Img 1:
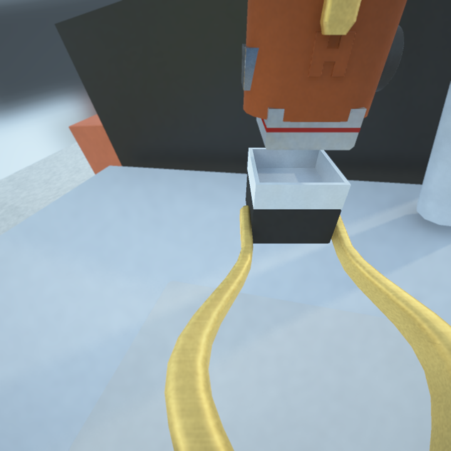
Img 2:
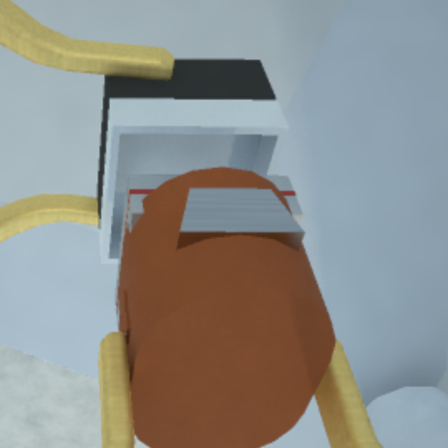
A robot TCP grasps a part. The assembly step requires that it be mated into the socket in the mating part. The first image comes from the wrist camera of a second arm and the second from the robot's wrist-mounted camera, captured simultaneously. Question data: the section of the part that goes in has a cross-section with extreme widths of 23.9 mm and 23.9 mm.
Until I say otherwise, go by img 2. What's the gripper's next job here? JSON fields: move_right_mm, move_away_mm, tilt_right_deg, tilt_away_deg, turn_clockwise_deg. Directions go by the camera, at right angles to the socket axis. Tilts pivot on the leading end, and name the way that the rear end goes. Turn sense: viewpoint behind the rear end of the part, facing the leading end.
{"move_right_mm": 0.0, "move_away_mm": 0.0, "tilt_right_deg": 0, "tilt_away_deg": 0, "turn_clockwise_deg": 0}
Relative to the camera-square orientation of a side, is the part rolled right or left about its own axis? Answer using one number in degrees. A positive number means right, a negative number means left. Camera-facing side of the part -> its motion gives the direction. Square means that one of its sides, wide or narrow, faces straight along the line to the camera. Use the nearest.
19
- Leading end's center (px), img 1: (298, 135)
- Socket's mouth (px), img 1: (293, 163)
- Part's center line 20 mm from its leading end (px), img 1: (313, 57)
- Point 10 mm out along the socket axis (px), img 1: (298, 133)
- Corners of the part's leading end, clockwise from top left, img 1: (258, 123), (323, 123), (349, 149), (266, 149)
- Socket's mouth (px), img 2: (186, 202)
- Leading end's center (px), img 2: (193, 236)
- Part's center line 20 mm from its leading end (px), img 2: (210, 322)
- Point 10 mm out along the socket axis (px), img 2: (193, 238)
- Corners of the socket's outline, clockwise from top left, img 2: (120, 133), (278, 134), (241, 259), (108, 258)
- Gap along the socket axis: 9.5 mm
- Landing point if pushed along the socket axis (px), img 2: (186, 202)
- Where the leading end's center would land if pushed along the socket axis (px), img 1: (293, 163)
